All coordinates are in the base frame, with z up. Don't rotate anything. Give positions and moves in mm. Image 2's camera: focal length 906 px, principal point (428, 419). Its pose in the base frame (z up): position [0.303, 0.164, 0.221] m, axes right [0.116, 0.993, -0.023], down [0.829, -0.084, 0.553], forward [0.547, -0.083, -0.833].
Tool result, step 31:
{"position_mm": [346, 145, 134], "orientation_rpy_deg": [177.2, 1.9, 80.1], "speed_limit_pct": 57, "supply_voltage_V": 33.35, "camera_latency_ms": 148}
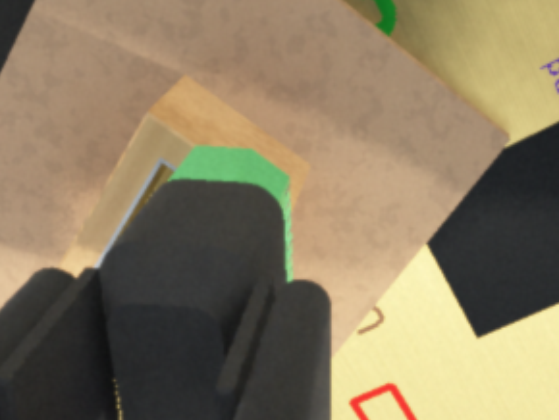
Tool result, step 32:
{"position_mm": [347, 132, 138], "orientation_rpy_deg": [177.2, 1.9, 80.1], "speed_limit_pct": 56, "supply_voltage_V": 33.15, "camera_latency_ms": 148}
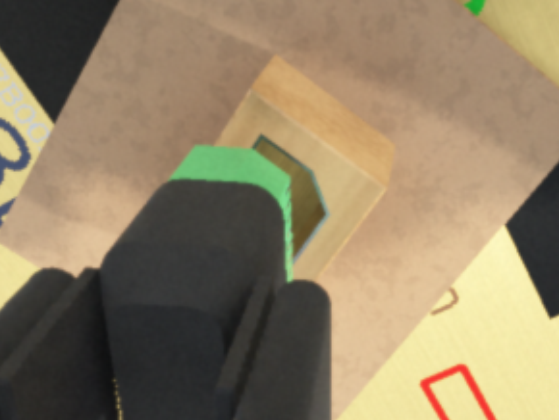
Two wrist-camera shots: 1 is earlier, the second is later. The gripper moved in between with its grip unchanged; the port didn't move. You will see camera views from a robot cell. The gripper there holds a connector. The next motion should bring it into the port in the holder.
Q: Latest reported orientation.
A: [177.2, 1.9, 80.1]

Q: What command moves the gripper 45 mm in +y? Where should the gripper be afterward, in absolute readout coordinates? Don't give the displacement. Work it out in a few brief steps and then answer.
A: Now at [347, 132, 138]
Move by [0, 45, 0]
x: 347 + 0 = 347
y: 132 + 45 = 177
z: 138 + 0 = 138
So: [347, 177, 138]

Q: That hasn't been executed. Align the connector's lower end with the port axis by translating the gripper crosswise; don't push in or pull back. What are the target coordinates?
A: [349, 132, 138]
